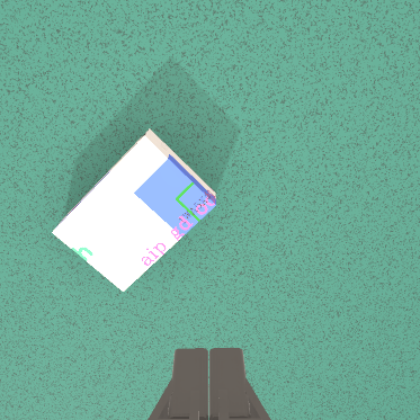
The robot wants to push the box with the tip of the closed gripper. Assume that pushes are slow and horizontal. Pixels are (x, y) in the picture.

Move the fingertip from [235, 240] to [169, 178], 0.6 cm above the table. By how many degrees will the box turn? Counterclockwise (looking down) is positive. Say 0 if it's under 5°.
36
